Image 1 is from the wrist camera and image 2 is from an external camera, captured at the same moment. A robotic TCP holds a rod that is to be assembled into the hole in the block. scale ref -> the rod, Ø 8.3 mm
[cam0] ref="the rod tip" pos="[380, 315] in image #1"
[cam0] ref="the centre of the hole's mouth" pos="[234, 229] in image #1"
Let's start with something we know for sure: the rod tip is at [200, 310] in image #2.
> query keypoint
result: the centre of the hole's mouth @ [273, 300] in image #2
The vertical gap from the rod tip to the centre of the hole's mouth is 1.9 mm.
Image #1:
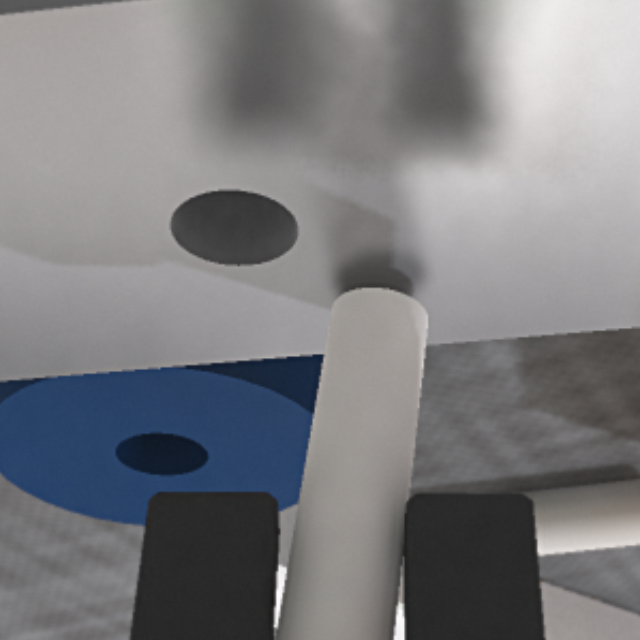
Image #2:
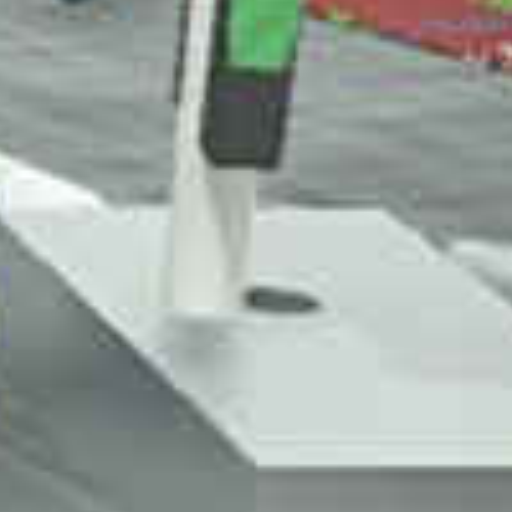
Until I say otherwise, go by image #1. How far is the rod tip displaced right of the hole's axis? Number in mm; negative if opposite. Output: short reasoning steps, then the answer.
Tip at [380, 315], hole at [234, 229]
Gap along the axis ≈ 1.9 mm
Pushed straight in, it lands at [380, 296]
Its miss has a component of 148.4 px right
Scale that way ≈ 12.05 px/mm
Offset = 148.4 / 12.05 = 12.3 mm
So: 12.3

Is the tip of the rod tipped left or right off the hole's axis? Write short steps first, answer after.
Tip at [380, 315]
20 mm back along its center line: [347, 549]
If it were straight, that would be at [379, 552]
The difference has a component of 32.4 px left
At about 13.55 px/mm, that's 32.4 / 13.55 = 2.4 mm
Its rear end leans asin(2.4 / 20) = 7° that way, so its tip points right
So: right

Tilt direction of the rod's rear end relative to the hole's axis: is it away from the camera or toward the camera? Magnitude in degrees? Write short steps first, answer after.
If it were straight, the rod would be seen about 58° from end-on
It's seen about 58° from end-on
Its rear end leans 58 - 58 = 0°
So: 0°

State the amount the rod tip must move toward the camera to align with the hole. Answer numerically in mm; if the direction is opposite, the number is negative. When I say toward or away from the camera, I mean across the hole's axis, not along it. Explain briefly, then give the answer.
Image #1: tip at [380, 315], hole at [234, 229]
Image #2: tip at [200, 310], hole at [273, 300]
Let g be the gap along the axis, d the offset away from image #1's camera, and s the offset to the right in image #1
s ≈ 12.3 mm
In image #1 it looks 6.2 mm out along the axis: 0.81 g + 0.58 d - 0.04 s = 6.2
In image #2 it looks -7.0 mm across the axis (right is positive): -0.99 d + 0.15 s = -7.0
Solving: g = 1.9 mm, d = 8.9 mm
So: 8.9
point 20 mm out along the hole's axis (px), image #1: [210, 468]
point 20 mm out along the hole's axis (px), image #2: [297, 111]
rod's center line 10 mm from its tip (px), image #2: [211, 211]
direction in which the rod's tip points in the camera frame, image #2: [-0.05, 0.96, 0.28]
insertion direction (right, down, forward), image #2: [-0.05, 0.92, 0.40]
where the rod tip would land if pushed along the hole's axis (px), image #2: [198, 328]
